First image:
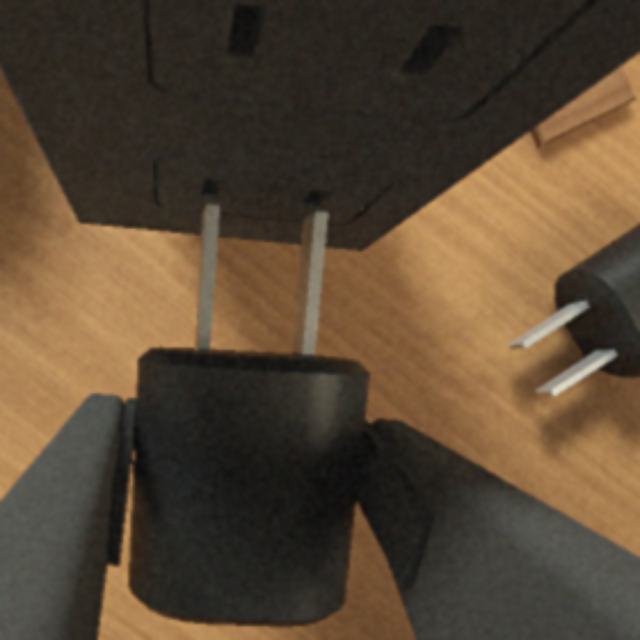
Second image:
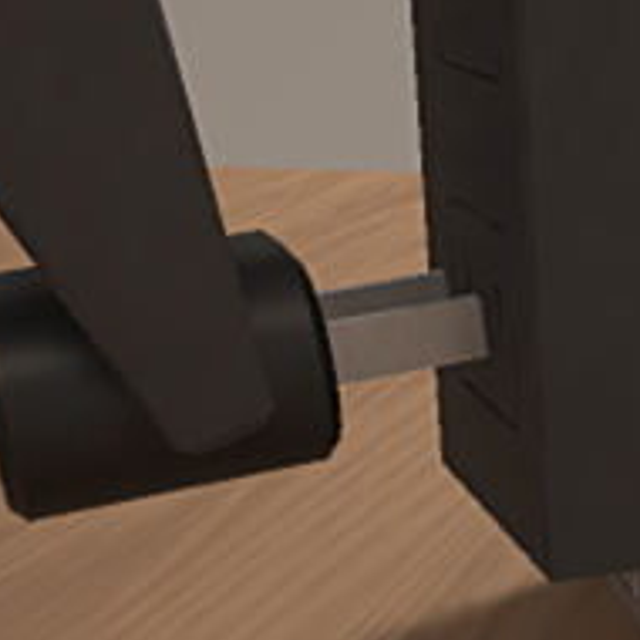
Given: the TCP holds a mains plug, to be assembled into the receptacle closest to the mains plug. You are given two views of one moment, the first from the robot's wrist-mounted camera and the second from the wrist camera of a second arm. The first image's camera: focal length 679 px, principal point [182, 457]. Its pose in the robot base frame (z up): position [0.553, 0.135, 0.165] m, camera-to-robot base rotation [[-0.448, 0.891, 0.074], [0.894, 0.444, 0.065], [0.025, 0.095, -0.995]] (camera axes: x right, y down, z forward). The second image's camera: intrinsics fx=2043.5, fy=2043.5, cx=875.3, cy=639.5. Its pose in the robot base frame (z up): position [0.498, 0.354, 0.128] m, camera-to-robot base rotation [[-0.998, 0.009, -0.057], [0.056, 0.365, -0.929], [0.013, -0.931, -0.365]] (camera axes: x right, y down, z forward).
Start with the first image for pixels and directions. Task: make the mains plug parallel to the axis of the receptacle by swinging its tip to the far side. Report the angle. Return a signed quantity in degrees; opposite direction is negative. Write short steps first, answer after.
If it were straight, the mains plug would be seen about 75° from end-on
It's seen about 81° from end-on
Its rear end leans 81 - 75 = 6° to the far side, so its tip points to the near side
So: 6
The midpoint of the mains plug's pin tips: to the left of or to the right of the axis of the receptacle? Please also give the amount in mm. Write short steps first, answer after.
Tip at [263, 210], receptacle at [263, 195]
Gap along the axis ≈ 1.7 mm
Pushed straight in, it lands at [264, 195]
Its miss has a component of 1.6 px right
Scale that way ≈ 8.35 px/mm
Offset = 1.6 / 8.35 = 0.2 mm
So: 0.2 mm right
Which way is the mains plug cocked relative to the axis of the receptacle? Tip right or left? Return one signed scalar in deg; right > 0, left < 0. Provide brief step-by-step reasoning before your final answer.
Tip at [263, 210]
30 mm back along its center line: [244, 454]
If it were straight, that would be at [239, 457]
The difference has a component of 5.4 px right
At about 7.93 px/mm, that's 5.4 / 7.93 = 0.7 mm
Its rear end leans asin(0.7 / 30) = 1° that way, so its tip points left
So: -1
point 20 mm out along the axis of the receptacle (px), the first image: [247, 362]
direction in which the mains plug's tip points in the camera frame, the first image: [0.06, -0.98, -0.19]
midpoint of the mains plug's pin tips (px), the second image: [466, 311]
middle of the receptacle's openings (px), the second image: [482, 310]
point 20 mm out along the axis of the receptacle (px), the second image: [292, 325]
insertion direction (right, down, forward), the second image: [0.91, -0.14, 0.39]
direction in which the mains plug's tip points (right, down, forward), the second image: [0.89, -0.24, 0.39]
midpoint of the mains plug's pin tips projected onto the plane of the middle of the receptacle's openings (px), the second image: [482, 310]
